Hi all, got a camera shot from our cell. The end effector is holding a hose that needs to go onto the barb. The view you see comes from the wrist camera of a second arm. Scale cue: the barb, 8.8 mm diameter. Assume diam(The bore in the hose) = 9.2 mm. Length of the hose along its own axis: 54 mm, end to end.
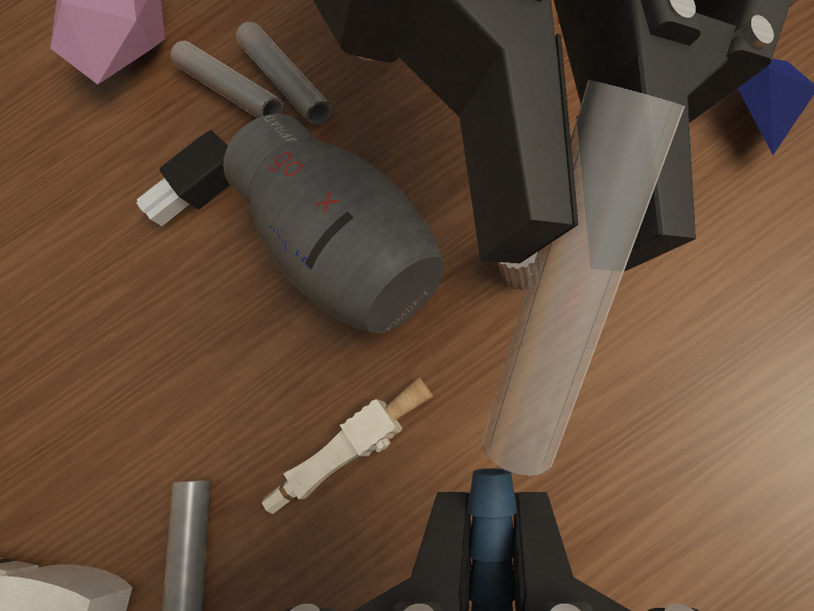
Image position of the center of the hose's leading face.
[517, 451]
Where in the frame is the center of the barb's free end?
[492, 471]
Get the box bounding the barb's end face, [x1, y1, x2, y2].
[473, 468, 511, 475]
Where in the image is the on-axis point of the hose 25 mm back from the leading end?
[563, 312]
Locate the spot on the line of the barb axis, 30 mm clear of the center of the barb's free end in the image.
[492, 305]
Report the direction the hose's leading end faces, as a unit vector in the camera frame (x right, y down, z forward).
[-0.24, 0.88, 0.42]
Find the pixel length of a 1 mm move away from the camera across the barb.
1.1
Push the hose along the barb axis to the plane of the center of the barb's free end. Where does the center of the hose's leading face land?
[517, 484]
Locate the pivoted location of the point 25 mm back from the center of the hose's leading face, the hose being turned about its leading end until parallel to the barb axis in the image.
[516, 296]
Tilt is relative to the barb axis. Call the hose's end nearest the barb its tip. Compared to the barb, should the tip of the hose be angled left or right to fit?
Right.
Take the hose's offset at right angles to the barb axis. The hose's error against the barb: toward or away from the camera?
Toward
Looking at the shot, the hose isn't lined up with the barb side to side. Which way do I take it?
Left
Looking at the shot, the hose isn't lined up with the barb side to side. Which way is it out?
Right
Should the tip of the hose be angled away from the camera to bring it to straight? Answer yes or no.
no
